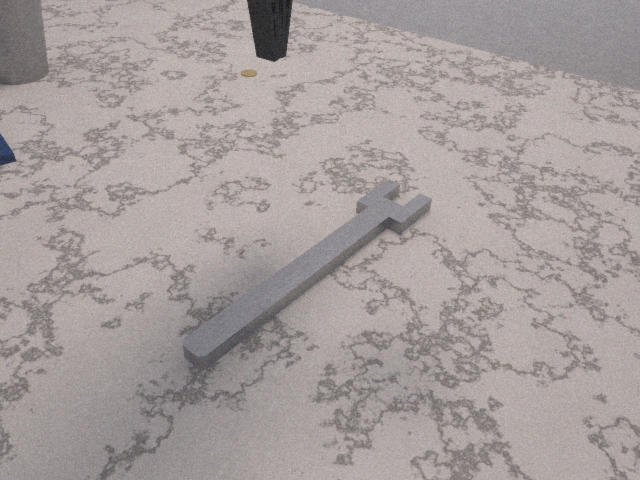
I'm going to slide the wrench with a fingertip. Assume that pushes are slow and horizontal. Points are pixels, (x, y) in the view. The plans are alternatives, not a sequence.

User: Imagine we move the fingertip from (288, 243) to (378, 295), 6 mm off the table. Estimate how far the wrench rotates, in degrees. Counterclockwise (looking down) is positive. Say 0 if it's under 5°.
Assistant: 29

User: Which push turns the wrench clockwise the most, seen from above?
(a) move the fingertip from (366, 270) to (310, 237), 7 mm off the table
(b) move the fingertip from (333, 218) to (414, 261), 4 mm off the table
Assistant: (b)

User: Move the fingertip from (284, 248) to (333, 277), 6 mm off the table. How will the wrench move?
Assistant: It slides, and turns counterclockwise by about 20° (seen from above).

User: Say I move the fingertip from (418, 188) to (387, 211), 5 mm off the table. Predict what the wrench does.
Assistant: It slides along with almost no turn.

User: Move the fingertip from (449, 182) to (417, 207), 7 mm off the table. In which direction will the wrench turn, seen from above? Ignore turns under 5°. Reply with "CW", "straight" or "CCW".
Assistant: straight
